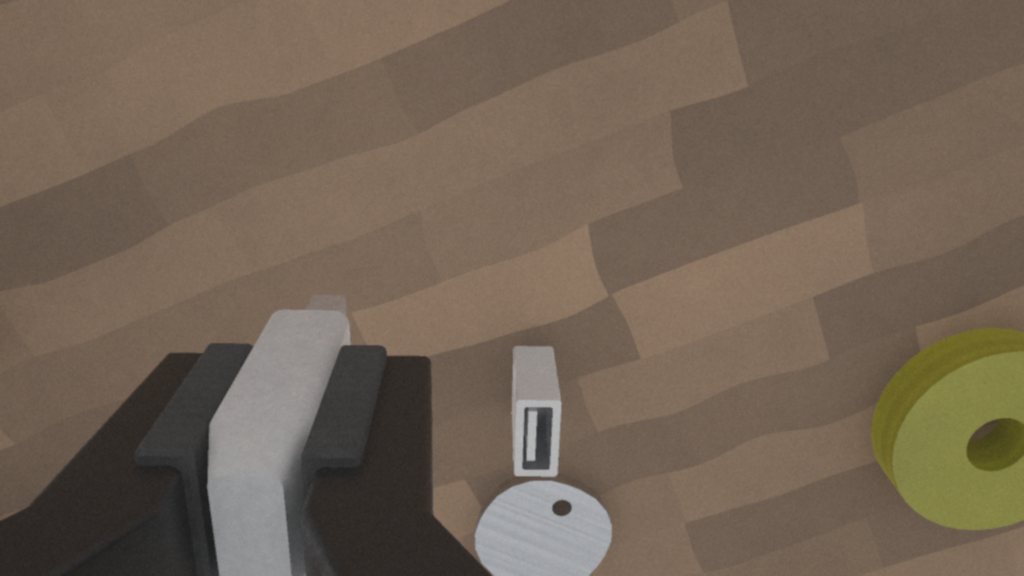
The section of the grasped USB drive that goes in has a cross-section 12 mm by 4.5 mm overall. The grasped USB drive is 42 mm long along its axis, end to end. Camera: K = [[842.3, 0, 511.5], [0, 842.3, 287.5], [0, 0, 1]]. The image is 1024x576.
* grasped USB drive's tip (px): [331, 334]
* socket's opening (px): [537, 439]
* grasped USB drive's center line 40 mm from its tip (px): [257, 520]
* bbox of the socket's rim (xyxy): [521, 406, 553, 470]
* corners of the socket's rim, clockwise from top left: [524, 406], [553, 407], [549, 470], [521, 469]
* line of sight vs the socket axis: 33 deg
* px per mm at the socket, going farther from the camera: 5.2
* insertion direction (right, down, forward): [-0.02, -0.39, 0.92]
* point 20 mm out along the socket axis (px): [544, 515]
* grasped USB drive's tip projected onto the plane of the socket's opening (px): [347, 294]
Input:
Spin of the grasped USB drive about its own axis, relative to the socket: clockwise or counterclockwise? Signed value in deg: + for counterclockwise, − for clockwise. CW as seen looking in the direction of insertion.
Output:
0
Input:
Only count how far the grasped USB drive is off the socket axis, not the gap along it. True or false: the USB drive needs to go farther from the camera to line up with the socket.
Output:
True
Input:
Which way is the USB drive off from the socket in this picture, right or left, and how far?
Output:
Left, 32 mm
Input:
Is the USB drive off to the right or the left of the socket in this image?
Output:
The left
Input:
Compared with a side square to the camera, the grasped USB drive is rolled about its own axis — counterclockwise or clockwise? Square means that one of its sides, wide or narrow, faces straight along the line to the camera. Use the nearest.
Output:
counterclockwise
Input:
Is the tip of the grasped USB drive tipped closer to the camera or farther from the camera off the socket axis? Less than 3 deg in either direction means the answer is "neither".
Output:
neither
